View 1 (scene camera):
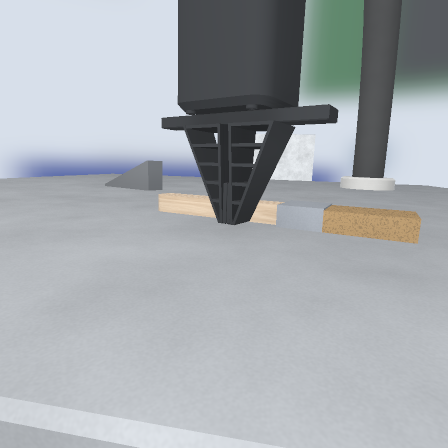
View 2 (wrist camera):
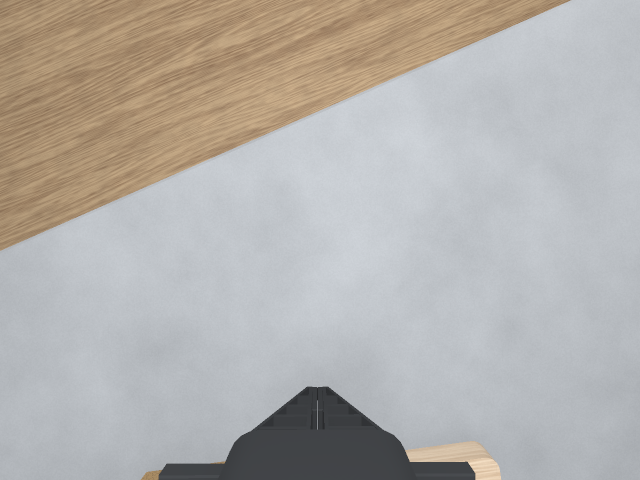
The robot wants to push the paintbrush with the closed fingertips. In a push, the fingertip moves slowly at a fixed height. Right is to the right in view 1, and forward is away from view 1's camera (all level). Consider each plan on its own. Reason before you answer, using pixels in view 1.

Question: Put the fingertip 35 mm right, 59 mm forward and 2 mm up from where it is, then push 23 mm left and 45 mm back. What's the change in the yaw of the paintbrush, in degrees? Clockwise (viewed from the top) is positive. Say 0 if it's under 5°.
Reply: Center of mass: [280, 212]
Path: [279, 205] to [254, 214]
Looking along the push, its line passes 9 mm right of the center of mass.
Pushing on the right turns it counterclockwise.
Answer: -26

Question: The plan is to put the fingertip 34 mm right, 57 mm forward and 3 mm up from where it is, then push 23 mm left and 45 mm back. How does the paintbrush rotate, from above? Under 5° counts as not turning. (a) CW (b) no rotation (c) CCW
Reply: Center of mass: [280, 212]
Path: [279, 204] to [252, 213]
Looking along the push, its line passes 9 mm right of the center of mass.
Pushing on the right turns it counterclockwise.
Answer: c
